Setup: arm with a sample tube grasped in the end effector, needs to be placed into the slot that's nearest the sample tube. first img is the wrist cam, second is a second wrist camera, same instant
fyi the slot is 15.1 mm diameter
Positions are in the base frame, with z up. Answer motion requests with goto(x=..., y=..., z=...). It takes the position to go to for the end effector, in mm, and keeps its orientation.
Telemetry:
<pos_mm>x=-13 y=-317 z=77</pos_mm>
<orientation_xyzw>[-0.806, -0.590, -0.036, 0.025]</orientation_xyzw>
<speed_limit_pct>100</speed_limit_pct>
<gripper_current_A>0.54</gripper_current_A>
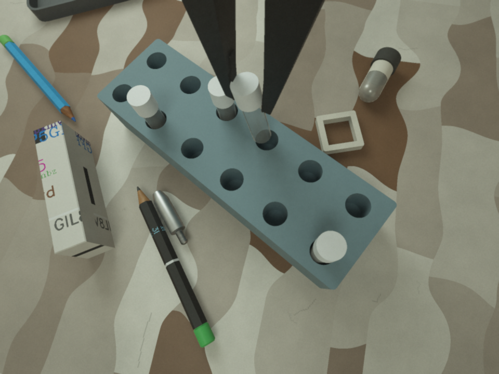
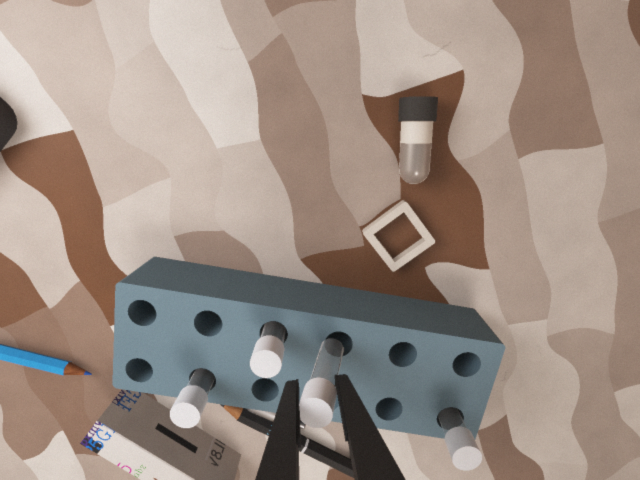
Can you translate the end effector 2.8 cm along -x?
goto(x=-41, y=-317, z=77)
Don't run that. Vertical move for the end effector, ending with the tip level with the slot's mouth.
goto(x=-13, y=-317, z=74)
